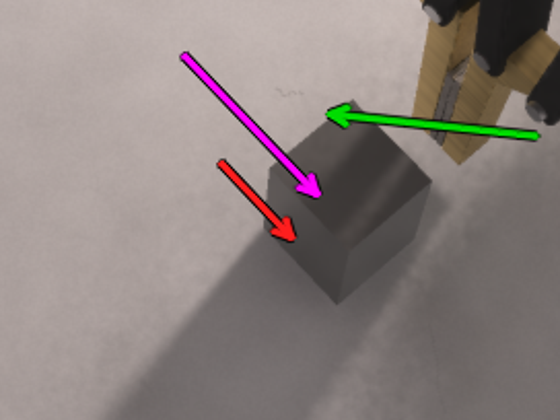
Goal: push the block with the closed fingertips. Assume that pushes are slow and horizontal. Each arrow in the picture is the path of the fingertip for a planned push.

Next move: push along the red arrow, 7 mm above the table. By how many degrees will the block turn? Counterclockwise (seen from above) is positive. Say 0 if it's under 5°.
36
